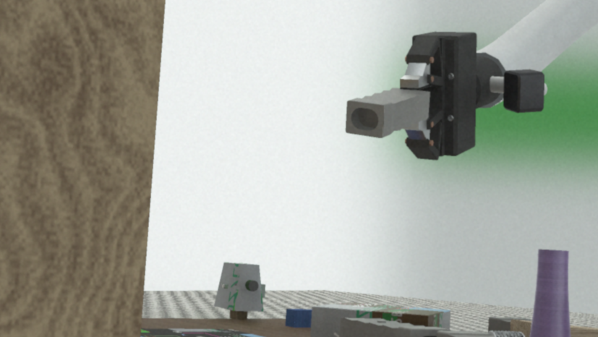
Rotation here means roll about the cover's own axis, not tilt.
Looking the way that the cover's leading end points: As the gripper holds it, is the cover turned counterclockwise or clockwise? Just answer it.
counterclockwise

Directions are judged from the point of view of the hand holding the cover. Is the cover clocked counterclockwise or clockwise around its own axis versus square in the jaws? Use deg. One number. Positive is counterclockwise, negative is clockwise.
4
